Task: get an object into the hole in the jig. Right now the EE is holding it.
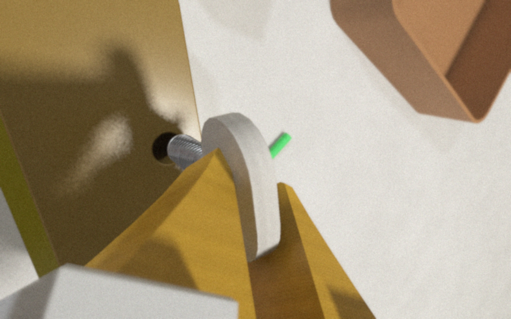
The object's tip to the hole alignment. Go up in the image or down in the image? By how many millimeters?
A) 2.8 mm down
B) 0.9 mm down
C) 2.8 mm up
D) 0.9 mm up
B

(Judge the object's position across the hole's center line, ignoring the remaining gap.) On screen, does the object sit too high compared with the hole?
Yes

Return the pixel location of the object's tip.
(181, 148)

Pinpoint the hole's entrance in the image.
(169, 148)

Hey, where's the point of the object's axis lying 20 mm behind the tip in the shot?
(213, 170)

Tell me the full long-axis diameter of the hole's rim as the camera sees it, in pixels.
33

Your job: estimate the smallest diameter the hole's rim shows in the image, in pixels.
30

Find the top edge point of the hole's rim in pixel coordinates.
(167, 133)

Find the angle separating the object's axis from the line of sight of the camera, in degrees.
24

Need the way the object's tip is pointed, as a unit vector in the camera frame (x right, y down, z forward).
[-0.52, -0.27, 0.81]

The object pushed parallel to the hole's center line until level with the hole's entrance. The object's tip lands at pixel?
(176, 144)

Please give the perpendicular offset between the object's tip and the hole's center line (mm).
2.3
